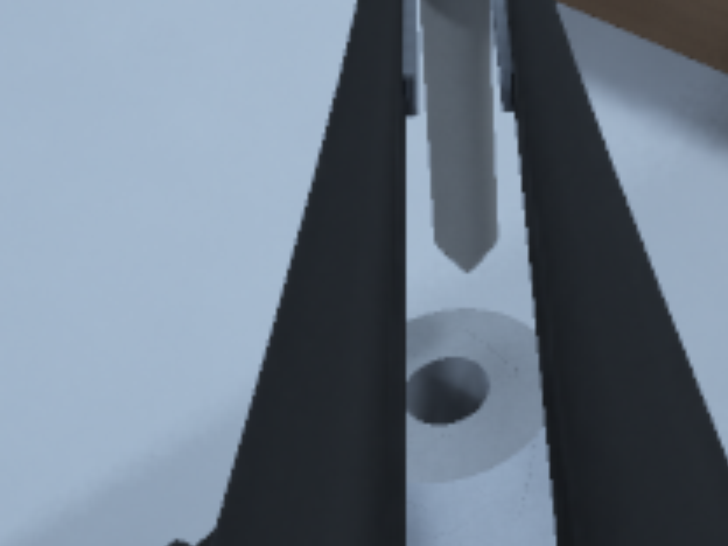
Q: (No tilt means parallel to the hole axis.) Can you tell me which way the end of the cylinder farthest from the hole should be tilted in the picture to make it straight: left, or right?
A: Left
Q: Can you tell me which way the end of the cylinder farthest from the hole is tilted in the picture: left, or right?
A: Right
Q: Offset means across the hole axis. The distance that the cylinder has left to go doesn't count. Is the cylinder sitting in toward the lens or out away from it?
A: out
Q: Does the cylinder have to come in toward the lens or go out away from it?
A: in
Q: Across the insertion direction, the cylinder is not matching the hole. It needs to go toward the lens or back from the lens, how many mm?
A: Toward the lens, 9.8 mm.
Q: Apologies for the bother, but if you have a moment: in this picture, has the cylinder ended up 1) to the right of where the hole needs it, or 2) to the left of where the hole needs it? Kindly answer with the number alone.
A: 1
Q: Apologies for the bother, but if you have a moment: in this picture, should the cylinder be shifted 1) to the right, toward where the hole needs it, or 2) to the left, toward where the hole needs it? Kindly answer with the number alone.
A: 2
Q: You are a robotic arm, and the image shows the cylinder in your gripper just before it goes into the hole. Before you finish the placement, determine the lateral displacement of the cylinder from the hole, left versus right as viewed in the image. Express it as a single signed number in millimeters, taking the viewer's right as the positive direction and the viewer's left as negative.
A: +5.3 mm
